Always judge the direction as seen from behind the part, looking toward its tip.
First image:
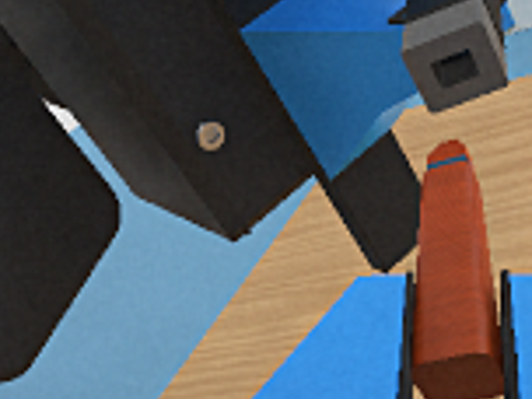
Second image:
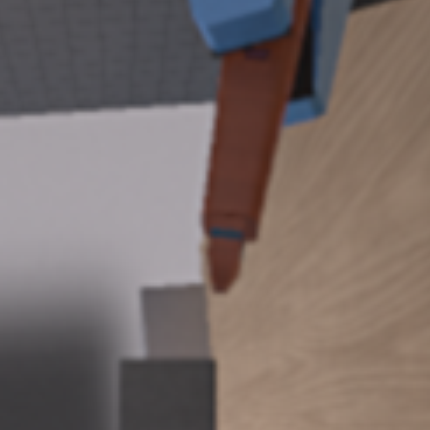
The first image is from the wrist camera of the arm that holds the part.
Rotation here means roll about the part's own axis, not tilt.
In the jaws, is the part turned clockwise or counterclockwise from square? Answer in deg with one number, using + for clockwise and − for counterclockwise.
-18
